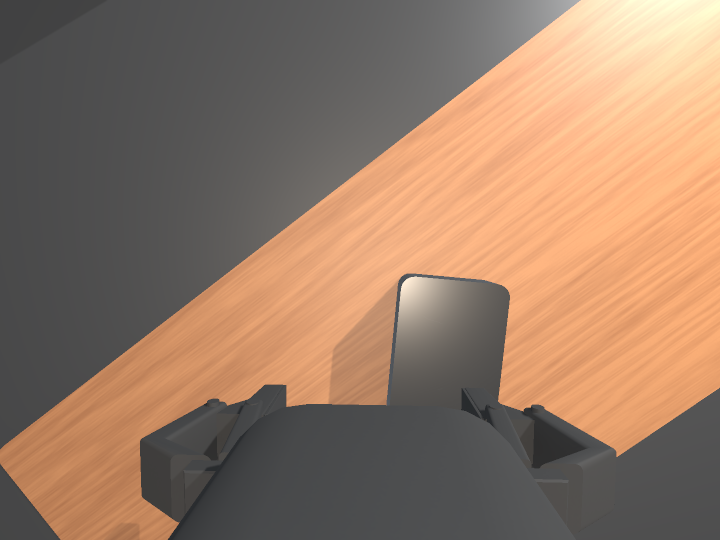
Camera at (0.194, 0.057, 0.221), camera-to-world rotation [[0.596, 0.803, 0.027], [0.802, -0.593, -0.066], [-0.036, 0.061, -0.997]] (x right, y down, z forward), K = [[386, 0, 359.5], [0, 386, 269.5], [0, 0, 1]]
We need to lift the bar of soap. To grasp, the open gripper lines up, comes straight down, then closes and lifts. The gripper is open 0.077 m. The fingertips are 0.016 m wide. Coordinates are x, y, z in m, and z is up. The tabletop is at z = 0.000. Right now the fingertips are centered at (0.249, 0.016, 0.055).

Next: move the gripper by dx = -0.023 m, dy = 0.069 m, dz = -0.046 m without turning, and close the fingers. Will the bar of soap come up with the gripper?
No.

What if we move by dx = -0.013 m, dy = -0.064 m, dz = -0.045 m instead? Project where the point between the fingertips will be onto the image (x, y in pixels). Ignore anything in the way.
(269, 417)

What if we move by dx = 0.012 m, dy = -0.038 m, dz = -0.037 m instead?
(329, 433)

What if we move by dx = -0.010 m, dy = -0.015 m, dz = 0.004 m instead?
(331, 410)

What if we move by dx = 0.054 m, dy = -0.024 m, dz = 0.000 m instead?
(400, 530)

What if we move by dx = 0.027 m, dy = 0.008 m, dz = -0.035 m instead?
(415, 407)

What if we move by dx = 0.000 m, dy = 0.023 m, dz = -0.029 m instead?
(408, 356)

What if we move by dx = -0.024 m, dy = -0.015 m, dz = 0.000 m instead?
(312, 380)

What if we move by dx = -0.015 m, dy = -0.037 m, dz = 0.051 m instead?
(249, 499)
